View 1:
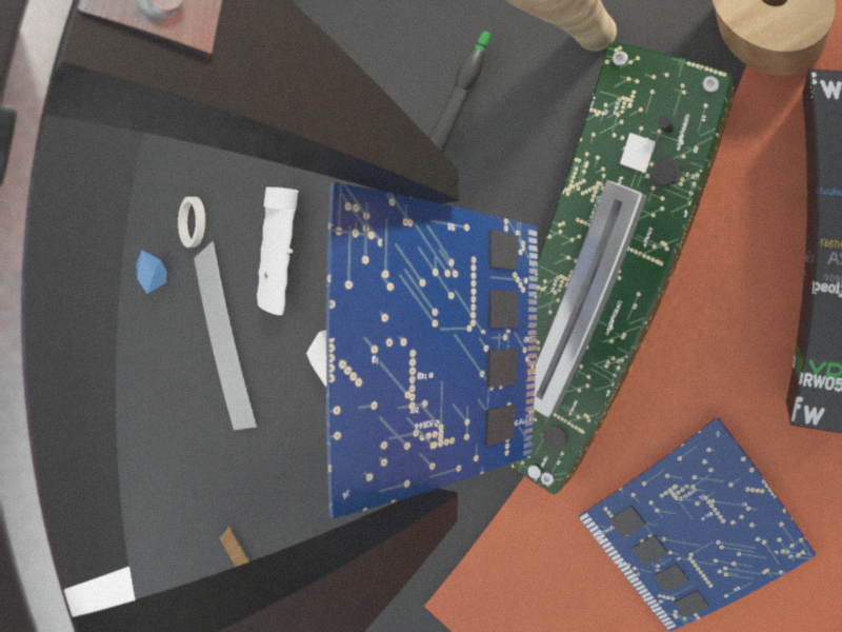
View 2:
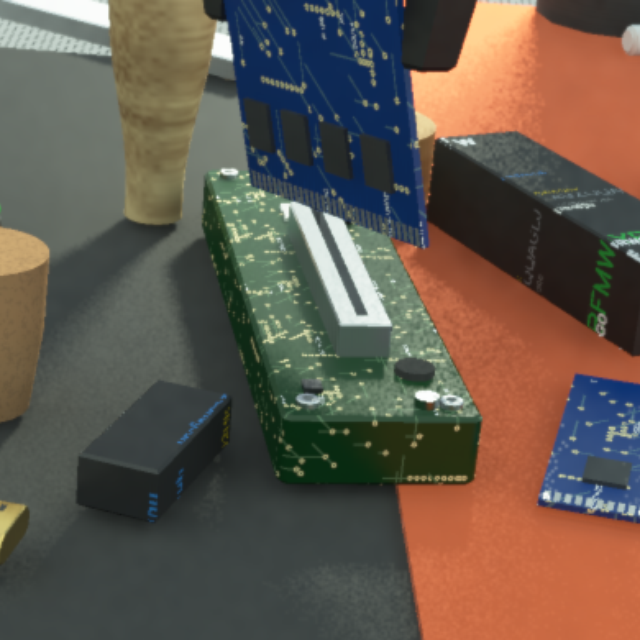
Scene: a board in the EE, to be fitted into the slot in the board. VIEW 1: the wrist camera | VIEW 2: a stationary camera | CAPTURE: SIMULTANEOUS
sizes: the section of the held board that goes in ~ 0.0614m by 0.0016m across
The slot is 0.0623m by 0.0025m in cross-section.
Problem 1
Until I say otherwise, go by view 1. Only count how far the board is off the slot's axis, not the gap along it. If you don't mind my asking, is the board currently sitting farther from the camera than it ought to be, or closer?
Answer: farther
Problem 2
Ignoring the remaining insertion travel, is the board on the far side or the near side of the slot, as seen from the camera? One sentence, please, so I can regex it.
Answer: It is on the far side.
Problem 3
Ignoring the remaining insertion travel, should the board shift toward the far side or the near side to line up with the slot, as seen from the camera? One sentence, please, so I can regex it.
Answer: It should shift toward the near side.
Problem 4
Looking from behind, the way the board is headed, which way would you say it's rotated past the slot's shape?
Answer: Counterclockwise.
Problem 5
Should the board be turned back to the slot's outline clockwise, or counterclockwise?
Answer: clockwise
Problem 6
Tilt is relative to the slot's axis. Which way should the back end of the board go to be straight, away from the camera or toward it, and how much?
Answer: Toward the camera, 7 degrees.
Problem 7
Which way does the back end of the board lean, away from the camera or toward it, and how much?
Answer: Away from the camera, 7 degrees.
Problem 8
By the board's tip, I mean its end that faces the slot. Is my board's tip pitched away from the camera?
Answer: No.
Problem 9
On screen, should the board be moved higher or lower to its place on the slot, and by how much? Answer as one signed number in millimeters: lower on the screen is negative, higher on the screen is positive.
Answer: +5 mm
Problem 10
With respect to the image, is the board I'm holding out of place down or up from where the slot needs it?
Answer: down
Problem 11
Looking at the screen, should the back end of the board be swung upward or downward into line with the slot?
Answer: downward
